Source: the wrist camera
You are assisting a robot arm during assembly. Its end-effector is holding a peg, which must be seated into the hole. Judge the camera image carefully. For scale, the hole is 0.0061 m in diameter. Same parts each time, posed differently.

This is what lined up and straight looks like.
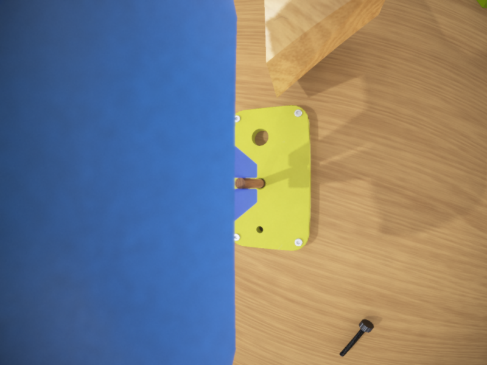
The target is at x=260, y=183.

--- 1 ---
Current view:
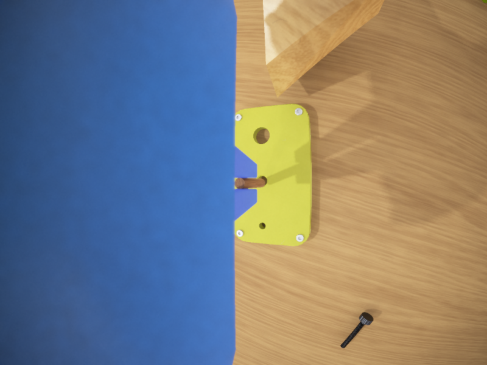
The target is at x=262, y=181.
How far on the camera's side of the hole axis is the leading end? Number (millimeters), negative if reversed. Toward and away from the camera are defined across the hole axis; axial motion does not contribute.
0.7
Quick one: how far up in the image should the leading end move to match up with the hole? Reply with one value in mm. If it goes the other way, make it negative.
1.1
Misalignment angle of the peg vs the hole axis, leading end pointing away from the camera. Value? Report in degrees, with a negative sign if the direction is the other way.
-1
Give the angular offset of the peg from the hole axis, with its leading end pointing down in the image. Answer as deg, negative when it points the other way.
2
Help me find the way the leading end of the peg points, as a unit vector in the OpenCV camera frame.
[0.42, 0.00, 0.91]
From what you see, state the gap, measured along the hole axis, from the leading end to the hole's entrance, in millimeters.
4.6 mm

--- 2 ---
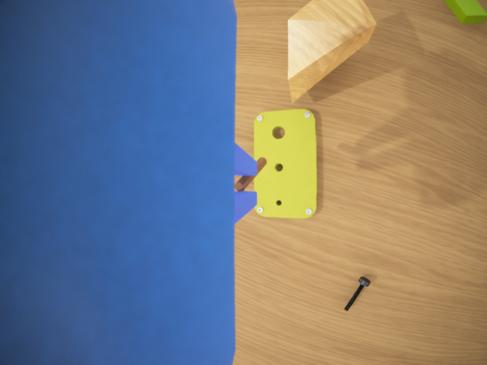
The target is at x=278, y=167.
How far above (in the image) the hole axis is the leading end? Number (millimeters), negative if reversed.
0.0
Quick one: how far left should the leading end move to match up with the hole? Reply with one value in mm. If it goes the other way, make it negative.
1.8
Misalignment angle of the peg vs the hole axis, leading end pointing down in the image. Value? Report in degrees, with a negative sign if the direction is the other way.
-30
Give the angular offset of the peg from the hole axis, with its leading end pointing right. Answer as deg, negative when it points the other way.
8
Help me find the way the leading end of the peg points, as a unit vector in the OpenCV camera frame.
[0.45, -0.50, 0.74]
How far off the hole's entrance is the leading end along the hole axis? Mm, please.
Unclear from nearly end-on: about 39 to 57 mm. A look from the side would help.

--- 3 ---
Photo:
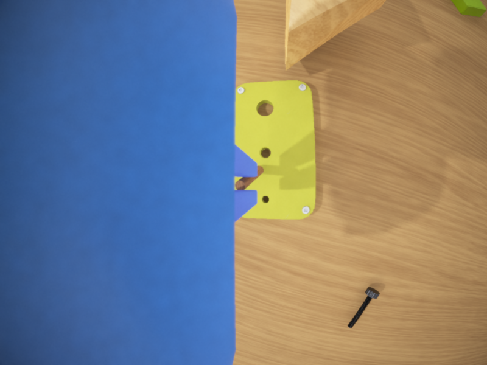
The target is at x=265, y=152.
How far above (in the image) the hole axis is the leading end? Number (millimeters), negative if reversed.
-10.1
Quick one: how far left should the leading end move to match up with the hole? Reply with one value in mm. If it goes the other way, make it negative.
-3.3
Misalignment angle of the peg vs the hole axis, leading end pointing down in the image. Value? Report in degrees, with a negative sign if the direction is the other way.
-18
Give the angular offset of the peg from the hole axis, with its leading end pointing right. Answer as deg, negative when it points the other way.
10
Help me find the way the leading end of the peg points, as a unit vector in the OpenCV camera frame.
[0.37, -0.31, 0.88]
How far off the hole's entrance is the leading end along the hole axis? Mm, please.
Unclear from nearly end-on: about 0 to 10 mm. A look from the side would help.

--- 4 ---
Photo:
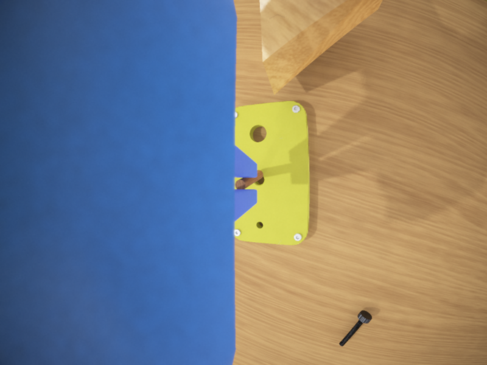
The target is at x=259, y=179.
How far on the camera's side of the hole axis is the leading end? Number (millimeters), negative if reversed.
1.1
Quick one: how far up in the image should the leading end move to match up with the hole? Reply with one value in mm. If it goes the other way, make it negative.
-3.0
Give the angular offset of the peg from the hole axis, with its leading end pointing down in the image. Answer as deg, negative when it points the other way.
-8
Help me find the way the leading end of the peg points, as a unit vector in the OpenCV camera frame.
[0.36, -0.21, 0.91]
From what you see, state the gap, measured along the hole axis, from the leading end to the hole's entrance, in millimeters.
2.4 mm

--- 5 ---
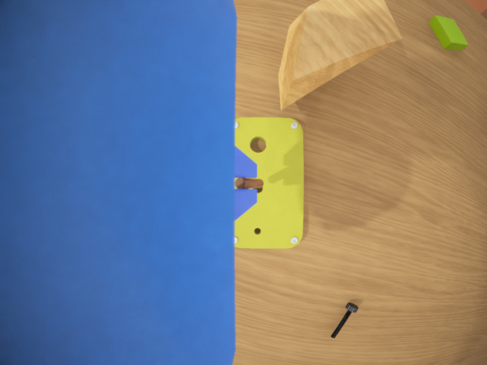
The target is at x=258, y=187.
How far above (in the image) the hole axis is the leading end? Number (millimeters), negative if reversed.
2.5
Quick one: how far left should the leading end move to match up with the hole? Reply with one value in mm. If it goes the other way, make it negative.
0.9
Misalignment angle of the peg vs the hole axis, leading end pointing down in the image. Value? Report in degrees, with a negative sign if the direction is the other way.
-1
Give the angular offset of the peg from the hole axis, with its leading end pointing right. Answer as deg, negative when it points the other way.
18
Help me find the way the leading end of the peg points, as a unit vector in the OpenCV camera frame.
[0.38, 0.01, 0.93]
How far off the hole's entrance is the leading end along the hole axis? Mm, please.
Unclear from nearly end-on: about 4 to 18 mm. A look from the side would help.

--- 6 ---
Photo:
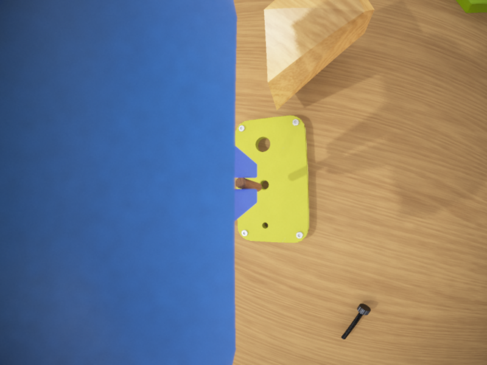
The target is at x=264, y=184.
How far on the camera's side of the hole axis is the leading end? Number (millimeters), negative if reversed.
2.0
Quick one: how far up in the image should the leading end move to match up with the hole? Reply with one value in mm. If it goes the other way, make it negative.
1.3
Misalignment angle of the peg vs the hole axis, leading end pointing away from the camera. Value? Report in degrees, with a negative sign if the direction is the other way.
3
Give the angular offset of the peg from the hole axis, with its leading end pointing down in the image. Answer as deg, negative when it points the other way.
5
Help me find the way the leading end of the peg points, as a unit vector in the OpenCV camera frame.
[0.33, 0.09, 0.94]
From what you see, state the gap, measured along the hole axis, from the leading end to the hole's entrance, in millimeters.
19.4 mm

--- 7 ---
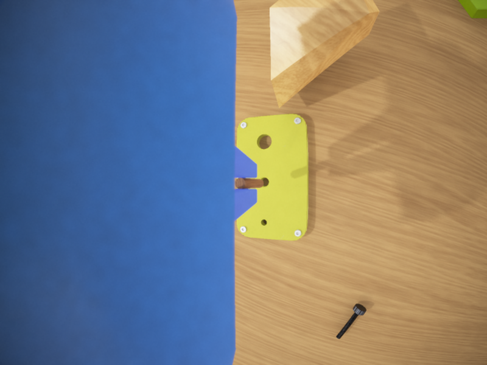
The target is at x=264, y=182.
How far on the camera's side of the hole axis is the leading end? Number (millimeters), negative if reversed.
3.2
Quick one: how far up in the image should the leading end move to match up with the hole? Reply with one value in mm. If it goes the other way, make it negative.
0.9
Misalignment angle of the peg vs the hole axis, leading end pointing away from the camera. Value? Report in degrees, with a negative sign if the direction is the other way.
0
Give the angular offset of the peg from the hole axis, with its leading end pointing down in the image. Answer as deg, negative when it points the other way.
0
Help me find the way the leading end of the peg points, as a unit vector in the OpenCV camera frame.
[0.38, 0.01, 0.93]
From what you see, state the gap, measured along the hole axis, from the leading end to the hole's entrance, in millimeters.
19.9 mm
